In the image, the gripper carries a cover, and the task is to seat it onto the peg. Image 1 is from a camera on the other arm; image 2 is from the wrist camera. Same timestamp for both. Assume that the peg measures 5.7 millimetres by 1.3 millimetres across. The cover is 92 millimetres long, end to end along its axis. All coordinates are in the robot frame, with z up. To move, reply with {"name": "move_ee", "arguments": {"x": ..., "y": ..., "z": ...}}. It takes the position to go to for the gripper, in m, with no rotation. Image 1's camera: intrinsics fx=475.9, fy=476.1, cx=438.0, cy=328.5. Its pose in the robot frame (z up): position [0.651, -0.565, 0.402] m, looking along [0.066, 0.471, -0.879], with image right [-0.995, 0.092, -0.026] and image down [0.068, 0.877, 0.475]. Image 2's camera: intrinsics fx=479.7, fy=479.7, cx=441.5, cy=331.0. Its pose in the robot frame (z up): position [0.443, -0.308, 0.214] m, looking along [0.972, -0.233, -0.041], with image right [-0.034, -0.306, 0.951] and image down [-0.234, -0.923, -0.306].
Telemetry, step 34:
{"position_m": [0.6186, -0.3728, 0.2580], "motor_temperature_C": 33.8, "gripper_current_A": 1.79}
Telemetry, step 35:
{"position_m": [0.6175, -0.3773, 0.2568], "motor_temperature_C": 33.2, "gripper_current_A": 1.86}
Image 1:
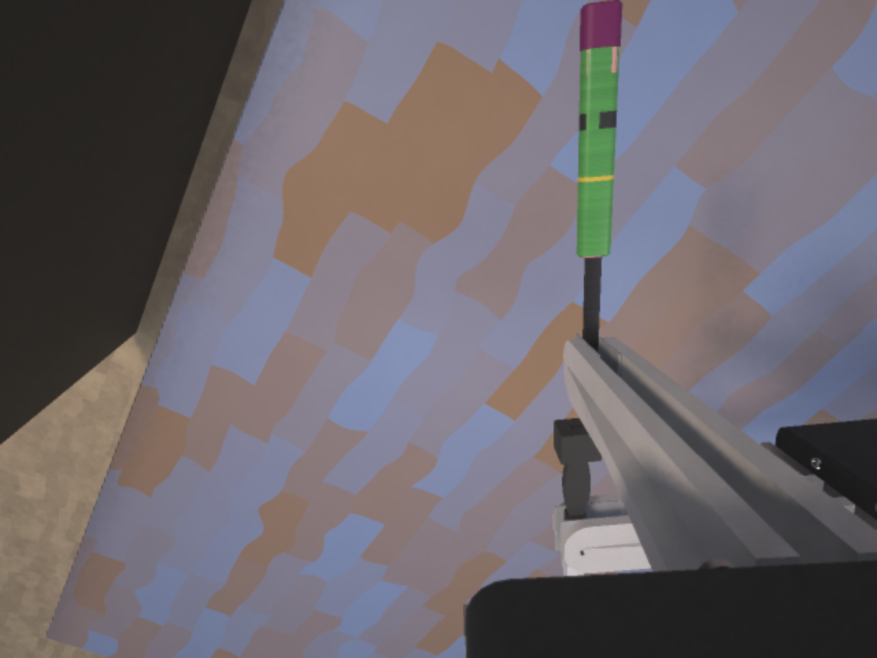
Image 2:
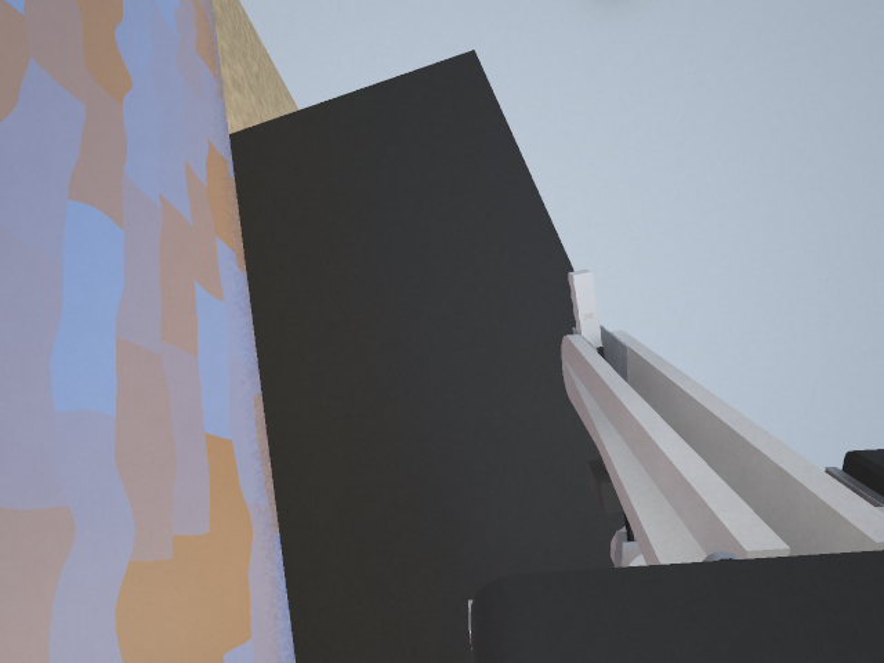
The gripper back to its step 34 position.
{"name": "move_ee", "arguments": {"x": 0.6186, "y": -0.3728, "z": 0.2580}}
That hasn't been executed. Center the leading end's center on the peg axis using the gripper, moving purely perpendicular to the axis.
{"name": "move_ee", "arguments": {"x": 0.6147, "y": -0.3778, "z": 0.2610}}
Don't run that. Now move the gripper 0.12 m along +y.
{"name": "move_ee", "arguments": {"x": 0.6175, "y": -0.2573, "z": 0.2568}}
